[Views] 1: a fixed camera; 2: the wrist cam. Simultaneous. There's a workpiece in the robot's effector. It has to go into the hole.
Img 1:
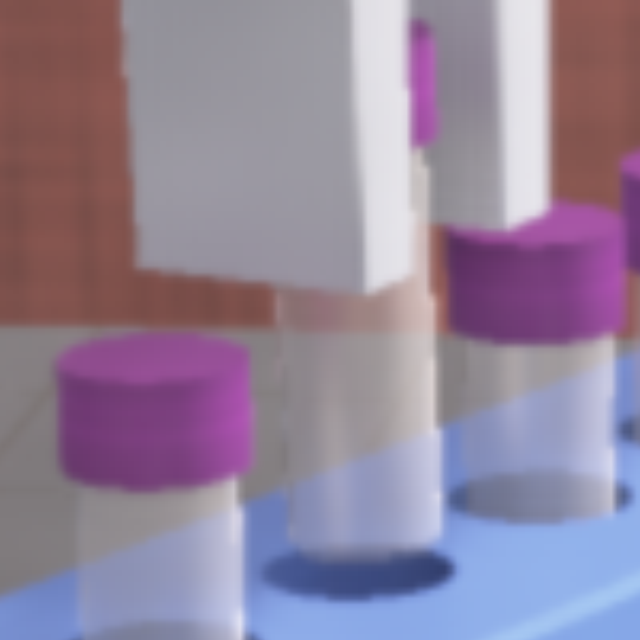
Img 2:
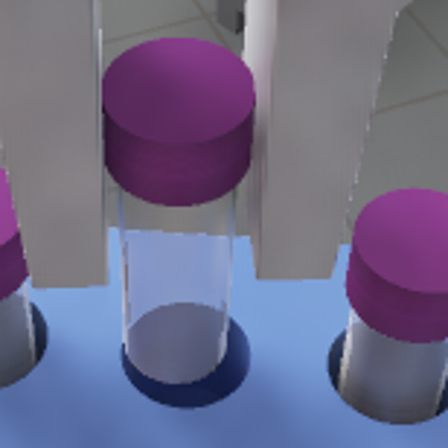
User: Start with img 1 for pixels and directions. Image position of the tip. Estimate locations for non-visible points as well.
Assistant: (365, 544)

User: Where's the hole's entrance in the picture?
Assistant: (358, 571)

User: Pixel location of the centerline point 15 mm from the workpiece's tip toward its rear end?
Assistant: (356, 372)

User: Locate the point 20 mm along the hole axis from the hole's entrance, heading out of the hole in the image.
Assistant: (352, 341)

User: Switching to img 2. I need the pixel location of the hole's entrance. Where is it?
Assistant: (186, 353)

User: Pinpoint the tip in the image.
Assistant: (175, 344)

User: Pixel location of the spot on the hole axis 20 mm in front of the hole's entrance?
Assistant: (187, 250)

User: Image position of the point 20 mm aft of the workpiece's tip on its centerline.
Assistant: (176, 243)

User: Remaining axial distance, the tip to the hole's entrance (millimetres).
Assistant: 2.0 mm

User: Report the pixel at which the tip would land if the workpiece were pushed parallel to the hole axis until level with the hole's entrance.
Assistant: (175, 353)

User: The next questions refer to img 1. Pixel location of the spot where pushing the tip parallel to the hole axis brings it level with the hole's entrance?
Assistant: (366, 567)

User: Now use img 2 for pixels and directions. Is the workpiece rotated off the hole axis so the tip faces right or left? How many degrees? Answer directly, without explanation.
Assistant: Left, 0.2 degrees

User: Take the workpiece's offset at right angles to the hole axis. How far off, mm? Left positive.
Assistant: 1.4 mm

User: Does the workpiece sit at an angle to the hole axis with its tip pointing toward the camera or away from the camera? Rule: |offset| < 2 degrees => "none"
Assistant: none

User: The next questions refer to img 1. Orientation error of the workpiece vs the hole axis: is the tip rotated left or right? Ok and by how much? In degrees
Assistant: Right, 1.4 degrees
